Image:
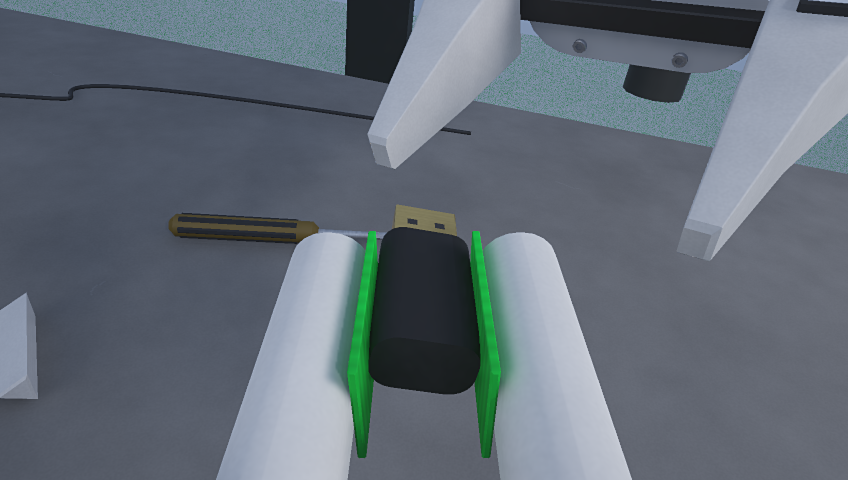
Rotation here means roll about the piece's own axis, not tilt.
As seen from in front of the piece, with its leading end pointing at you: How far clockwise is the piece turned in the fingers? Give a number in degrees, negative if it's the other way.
-11.4
